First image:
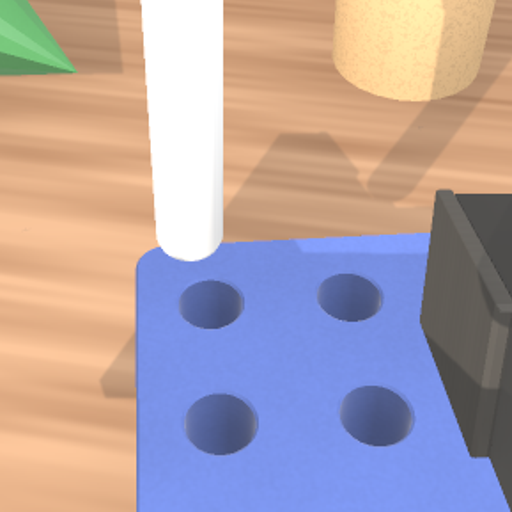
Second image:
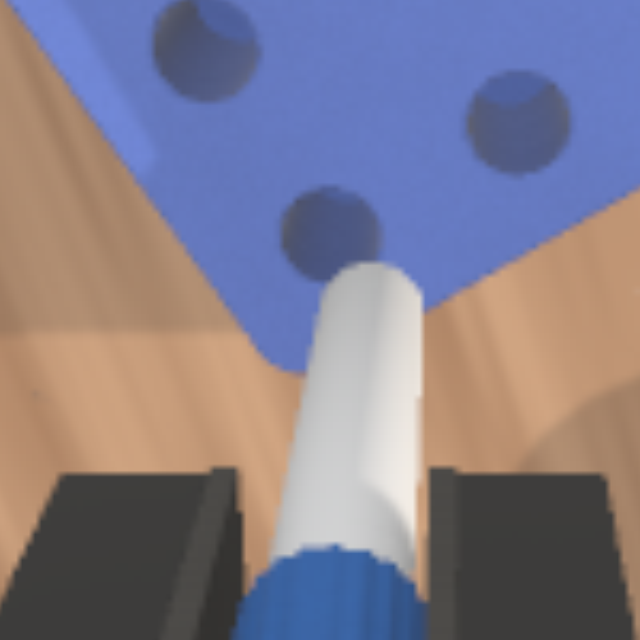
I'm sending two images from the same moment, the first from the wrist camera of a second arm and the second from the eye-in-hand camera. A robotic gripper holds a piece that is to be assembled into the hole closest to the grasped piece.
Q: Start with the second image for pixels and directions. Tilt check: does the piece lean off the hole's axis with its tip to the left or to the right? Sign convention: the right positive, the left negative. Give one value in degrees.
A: 0
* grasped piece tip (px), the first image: [189, 239]
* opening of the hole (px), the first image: [210, 302]
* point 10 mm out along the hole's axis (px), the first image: [209, 253]
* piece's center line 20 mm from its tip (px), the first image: [185, 115]
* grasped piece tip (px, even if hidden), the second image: [372, 307]
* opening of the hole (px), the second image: [330, 238]
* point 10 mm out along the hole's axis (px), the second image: [323, 276]
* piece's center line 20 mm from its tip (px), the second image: [360, 408]
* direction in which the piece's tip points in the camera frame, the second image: [0.00, -0.43, 0.90]
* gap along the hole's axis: 16.5 mm
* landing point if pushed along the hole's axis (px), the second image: [379, 243]
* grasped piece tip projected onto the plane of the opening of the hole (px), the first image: [192, 322]
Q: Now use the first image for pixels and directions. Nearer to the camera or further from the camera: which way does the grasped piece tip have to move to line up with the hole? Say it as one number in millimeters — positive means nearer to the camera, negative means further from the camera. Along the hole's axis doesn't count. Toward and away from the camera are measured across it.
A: -3.7
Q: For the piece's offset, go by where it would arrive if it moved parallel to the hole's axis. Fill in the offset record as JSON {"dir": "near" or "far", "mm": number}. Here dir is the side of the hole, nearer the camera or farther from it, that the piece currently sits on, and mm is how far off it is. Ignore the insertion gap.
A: {"dir": "near", "mm": 3.7}
